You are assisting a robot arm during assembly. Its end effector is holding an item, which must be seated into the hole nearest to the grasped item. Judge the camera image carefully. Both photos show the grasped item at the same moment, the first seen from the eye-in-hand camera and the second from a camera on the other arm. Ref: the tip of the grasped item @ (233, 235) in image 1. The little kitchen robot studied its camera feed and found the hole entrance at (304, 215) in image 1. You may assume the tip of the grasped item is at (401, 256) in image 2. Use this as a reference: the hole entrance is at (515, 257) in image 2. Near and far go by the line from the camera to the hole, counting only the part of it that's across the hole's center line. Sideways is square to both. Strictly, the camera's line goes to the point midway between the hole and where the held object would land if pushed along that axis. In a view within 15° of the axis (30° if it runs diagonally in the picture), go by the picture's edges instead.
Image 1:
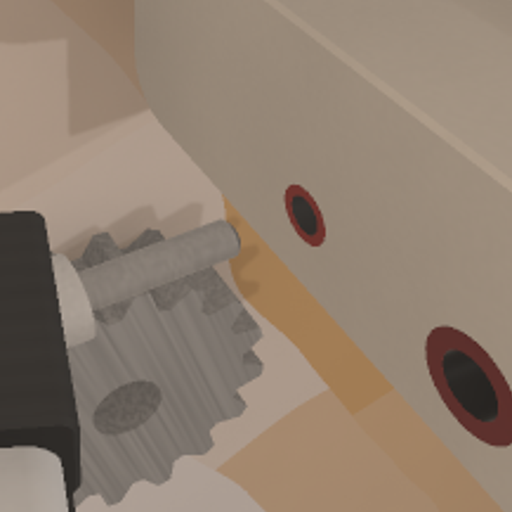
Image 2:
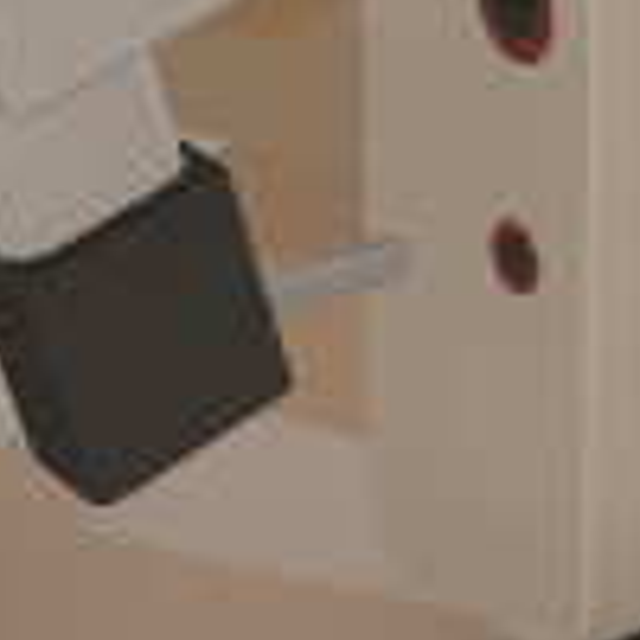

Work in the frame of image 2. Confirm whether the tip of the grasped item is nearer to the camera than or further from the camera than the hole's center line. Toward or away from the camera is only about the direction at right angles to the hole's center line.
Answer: further
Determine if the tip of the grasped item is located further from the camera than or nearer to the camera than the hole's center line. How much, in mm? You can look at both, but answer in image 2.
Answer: further, 1.5 mm
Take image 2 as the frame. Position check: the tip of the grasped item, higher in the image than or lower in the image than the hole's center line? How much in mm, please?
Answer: higher, 3.0 mm
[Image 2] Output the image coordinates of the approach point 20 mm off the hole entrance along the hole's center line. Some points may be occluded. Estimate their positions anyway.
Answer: (323, 317)
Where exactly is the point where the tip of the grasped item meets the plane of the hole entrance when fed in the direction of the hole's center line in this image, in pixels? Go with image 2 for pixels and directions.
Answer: (495, 227)
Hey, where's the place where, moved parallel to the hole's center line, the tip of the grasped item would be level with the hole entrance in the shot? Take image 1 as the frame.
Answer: (318, 207)
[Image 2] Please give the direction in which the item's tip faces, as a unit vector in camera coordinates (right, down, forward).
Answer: [0.69, -0.23, 0.68]
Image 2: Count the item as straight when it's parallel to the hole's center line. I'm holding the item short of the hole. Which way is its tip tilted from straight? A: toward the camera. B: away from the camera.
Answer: B
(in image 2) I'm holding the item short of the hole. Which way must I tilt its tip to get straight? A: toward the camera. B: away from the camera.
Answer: A
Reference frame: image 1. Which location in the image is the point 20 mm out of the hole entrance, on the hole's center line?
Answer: (137, 271)
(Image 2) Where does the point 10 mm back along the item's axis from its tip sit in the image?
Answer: (305, 285)
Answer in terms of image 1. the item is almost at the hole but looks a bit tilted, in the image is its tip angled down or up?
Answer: its tip is angled up.
